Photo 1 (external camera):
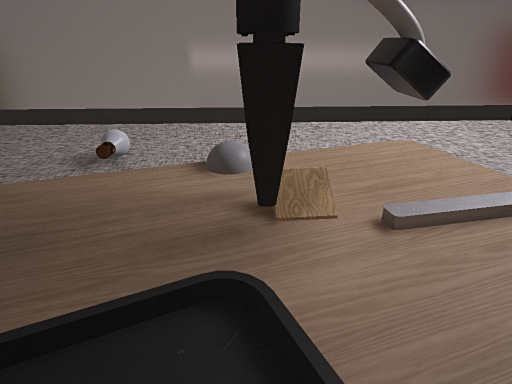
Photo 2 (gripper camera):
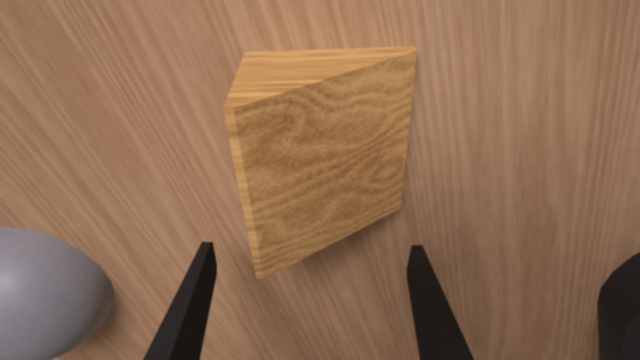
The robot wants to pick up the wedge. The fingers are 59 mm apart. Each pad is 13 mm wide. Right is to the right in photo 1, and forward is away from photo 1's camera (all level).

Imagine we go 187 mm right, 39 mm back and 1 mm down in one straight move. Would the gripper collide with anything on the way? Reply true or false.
true
